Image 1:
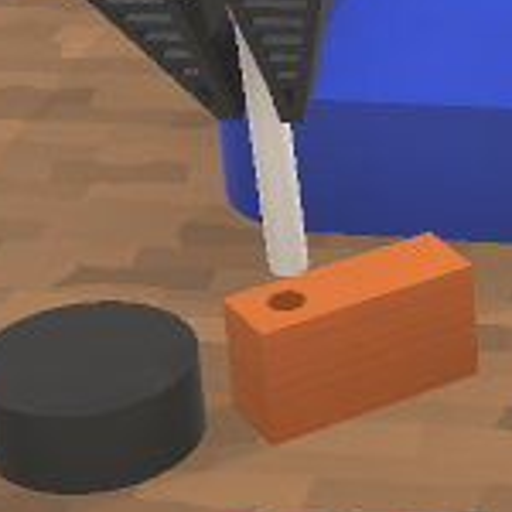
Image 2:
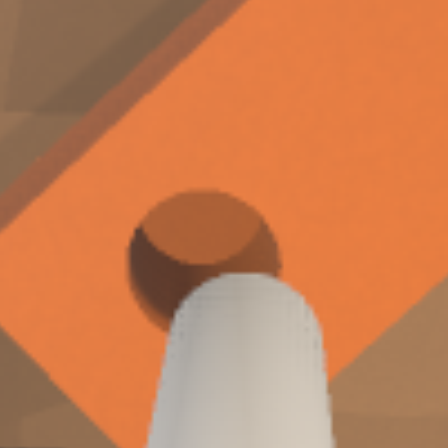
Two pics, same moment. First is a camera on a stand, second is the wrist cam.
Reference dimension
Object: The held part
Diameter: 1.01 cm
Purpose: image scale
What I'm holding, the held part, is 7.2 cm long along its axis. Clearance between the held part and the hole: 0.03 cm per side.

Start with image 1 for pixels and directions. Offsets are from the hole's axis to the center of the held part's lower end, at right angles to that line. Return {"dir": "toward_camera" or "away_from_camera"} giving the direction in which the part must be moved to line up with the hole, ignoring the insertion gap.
{"dir": "away_from_camera"}

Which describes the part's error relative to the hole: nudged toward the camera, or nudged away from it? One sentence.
It's nudged toward the camera.

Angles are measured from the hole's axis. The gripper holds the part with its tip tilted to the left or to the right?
The tip is tilted to the right.
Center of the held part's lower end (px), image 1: (289, 268)
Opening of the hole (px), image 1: (286, 300)
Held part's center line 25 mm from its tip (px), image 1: (277, 182)
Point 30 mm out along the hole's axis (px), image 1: (277, 199)
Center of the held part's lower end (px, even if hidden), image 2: (245, 346)
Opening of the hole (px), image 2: (204, 267)
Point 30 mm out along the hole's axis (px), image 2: (209, 357)
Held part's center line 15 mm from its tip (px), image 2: (243, 399)
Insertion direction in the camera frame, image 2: [-0.11, -0.34, 0.93]
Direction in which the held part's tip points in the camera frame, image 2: [-0.07, -0.34, 0.94]
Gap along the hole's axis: 12 mm
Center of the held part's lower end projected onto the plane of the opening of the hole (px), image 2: (241, 312)
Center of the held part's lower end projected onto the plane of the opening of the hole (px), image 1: (292, 307)

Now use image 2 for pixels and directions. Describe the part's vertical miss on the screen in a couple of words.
Too far down

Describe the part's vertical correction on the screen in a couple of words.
Move it up
